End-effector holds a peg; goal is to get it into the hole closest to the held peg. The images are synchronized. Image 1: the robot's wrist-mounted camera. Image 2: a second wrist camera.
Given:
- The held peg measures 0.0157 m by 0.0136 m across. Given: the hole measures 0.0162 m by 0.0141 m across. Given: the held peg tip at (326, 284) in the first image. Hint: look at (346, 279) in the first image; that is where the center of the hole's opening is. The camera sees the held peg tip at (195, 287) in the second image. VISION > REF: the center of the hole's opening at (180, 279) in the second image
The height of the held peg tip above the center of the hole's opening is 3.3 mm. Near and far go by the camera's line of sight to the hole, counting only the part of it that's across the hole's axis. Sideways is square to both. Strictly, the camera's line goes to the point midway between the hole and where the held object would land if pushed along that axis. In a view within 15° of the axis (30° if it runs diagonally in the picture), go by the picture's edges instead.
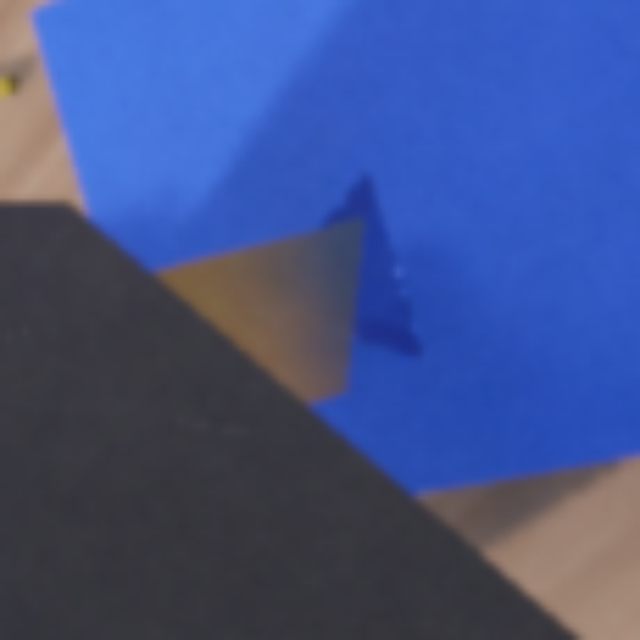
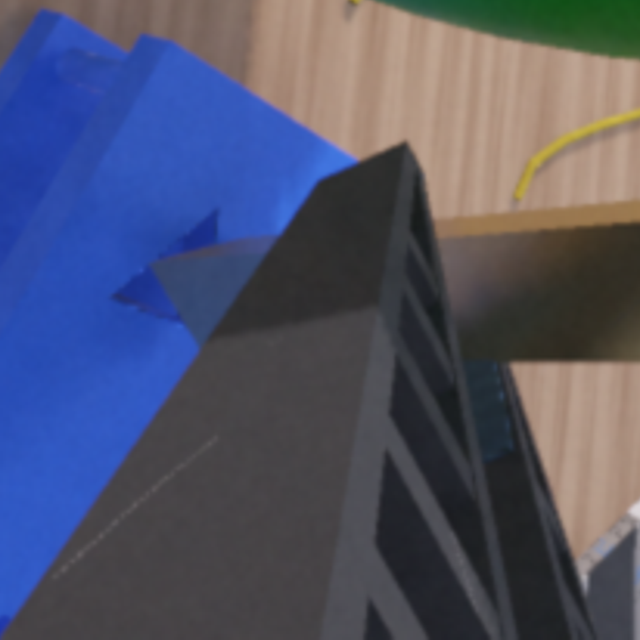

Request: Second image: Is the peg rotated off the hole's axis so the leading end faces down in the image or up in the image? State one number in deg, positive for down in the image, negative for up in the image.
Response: 20
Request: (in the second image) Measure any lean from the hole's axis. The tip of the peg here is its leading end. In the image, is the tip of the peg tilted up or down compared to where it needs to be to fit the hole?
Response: down
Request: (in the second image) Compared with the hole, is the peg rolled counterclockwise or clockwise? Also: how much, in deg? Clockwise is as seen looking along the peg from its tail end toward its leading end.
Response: 31 deg clockwise
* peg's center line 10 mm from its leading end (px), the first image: (233, 309)
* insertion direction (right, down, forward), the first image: [0.66, -0.12, 0.74]
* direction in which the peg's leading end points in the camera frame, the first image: [0.86, -0.20, 0.47]
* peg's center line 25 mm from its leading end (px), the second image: (353, 277)
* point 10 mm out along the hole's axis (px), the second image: (226, 305)
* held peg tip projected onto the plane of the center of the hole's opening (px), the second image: (181, 279)
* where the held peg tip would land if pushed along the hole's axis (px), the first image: (345, 278)
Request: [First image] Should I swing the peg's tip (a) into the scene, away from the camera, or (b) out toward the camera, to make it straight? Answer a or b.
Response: a
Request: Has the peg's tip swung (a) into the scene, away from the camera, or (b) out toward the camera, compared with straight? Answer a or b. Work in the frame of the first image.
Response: b
